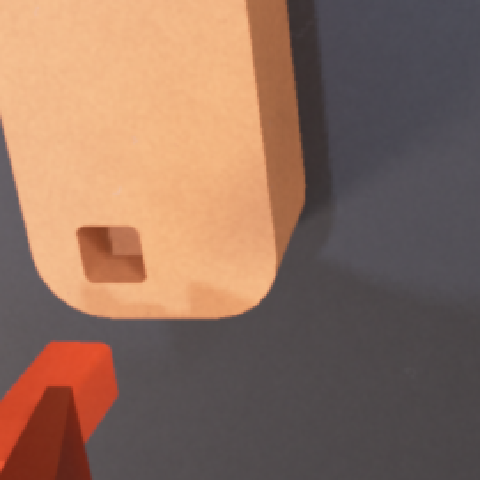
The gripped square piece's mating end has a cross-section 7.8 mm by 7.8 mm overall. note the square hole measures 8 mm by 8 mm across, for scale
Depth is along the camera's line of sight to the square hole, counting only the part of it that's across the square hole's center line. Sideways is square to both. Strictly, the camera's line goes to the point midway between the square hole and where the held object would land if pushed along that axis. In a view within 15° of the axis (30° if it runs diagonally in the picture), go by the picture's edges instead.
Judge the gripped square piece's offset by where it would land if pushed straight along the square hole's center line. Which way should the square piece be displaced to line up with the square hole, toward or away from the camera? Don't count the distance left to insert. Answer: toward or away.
toward

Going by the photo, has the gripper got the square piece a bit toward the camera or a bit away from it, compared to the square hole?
A bit away from the camera, 6.8 mm.

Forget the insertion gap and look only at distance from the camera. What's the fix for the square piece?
Move it toward the camera.

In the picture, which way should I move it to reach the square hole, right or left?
left
